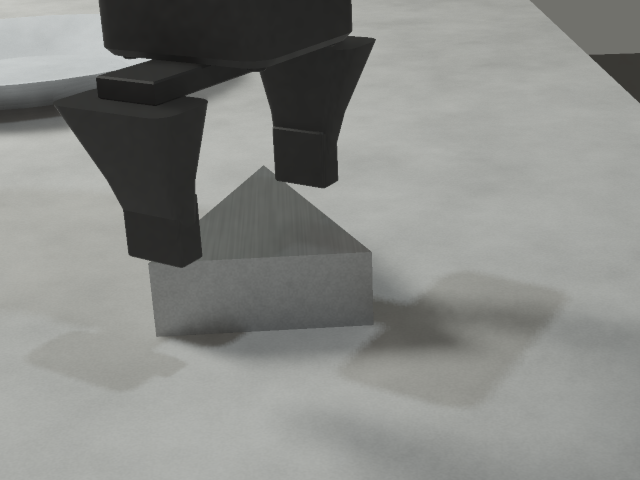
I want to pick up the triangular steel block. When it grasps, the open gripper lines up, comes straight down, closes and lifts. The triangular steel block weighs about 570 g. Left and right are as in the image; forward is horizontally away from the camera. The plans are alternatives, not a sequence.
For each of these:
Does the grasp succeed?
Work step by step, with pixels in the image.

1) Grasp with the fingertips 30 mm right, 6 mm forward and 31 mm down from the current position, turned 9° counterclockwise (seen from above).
Open fingertips: [305, 341] and [378, 261]
Their height above the table: 5 mm
Way in: clear.
The fingers overlap it by 19 mm from their tips.
They meet a corner or a slope.
That's too steep for friction to hold.
Answer: No.

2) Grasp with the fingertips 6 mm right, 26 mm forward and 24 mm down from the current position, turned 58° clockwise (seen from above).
Open fingertips: [178, 259] and [363, 252]
Their height above the table: 12 mm
Way in: clear.
The fingers overlap it by 12 mm from their tips.
Width at the pads: 49 mm
Once gripped, the pads press on it about 20° from head-on.
Weight: about 570 g
Center of mass: [263, 256], 1 mm horizontally from the middle of where it's gripped
The pads can hold that.
Answer: Yes.
